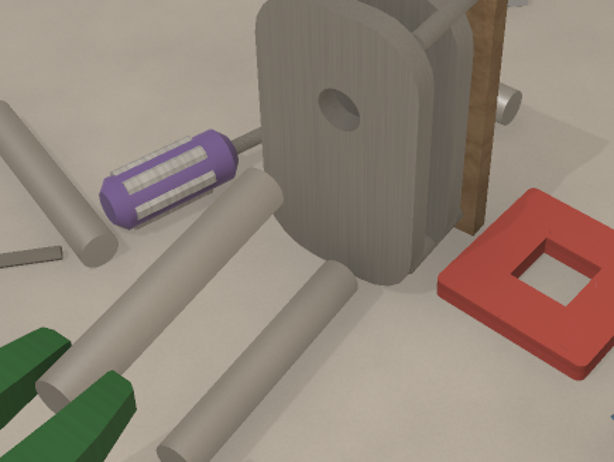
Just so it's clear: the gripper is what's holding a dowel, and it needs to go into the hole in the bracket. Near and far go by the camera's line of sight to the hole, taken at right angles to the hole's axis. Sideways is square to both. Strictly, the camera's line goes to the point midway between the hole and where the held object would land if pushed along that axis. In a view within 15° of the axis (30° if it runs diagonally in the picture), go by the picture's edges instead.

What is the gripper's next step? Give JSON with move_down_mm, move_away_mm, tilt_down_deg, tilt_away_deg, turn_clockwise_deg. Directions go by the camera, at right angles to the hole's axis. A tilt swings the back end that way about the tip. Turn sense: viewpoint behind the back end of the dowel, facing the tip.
{"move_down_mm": -1.2, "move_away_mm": -0.3, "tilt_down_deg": -3, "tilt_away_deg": 0, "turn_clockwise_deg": 0}
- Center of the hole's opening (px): (339, 110)
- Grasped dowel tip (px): (263, 187)
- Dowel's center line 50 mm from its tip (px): (122, 334)
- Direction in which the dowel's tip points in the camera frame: [0.57, -0.59, 0.56]
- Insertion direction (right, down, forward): [0.60, -0.56, 0.57]
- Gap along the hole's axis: 31.3 mm
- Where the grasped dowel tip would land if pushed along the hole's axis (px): (341, 114)
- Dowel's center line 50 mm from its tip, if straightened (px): (114, 326)
